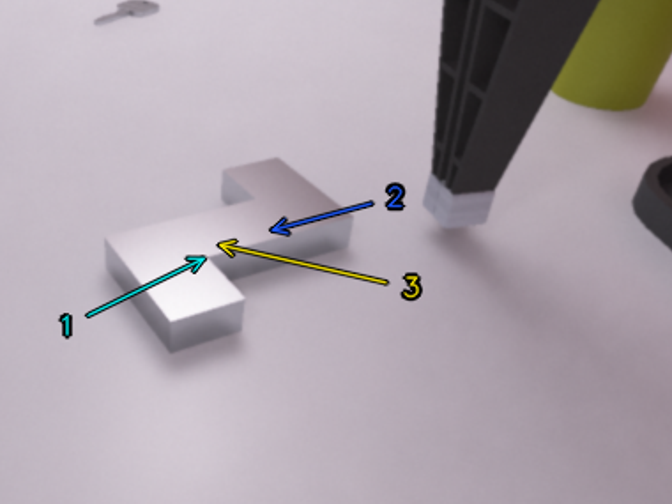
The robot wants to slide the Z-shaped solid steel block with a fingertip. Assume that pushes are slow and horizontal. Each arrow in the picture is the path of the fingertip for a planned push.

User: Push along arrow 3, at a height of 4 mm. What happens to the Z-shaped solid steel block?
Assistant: It slides, and turns counterclockwise by about 20° (seen from above).
